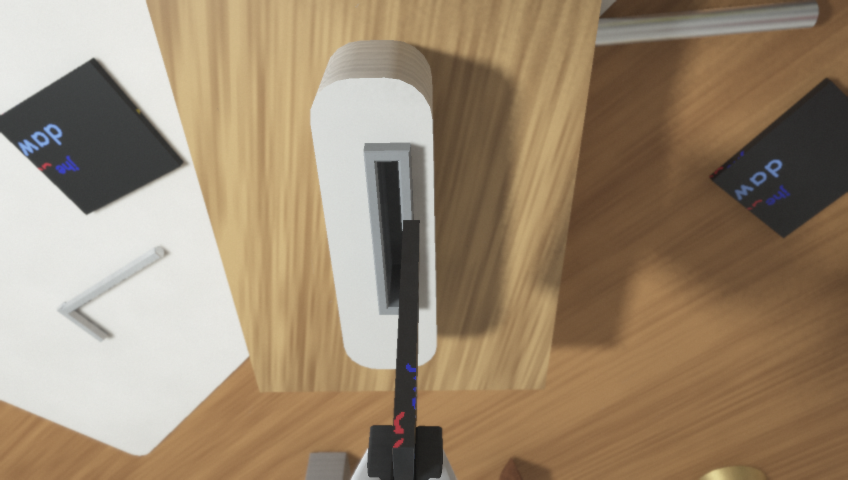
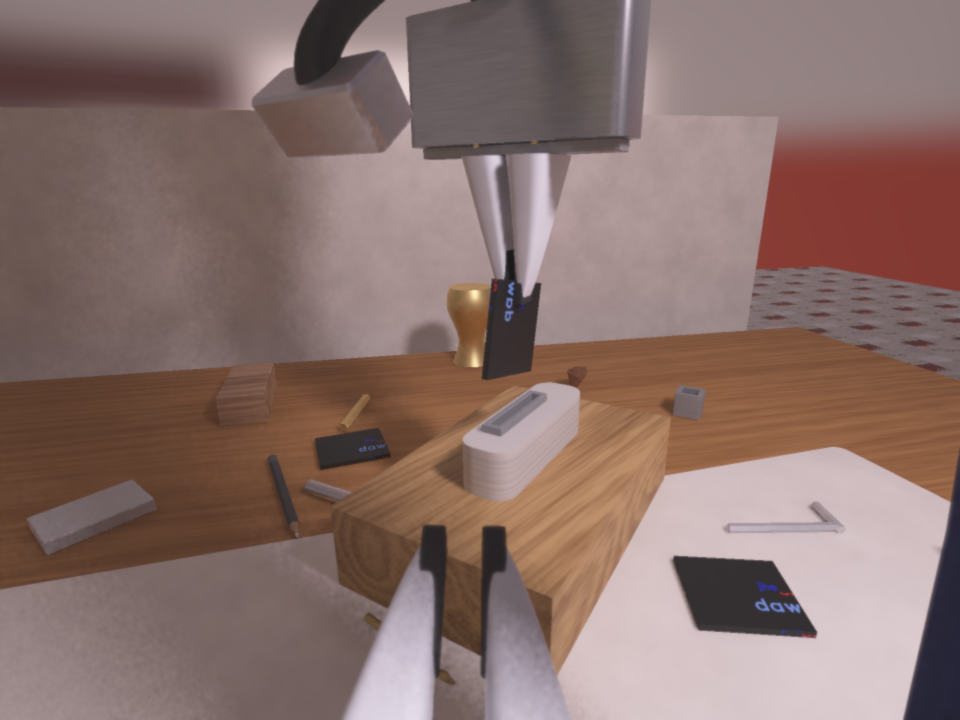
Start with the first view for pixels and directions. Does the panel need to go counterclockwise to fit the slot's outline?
Yes

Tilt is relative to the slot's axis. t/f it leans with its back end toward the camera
false

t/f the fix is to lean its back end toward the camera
true

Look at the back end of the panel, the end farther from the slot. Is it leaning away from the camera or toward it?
Away

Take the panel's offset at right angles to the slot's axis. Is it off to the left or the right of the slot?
right

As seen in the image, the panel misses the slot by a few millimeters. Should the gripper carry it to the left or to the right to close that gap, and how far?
To the left, 6 mm

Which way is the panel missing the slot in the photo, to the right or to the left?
It's missing it to the right.
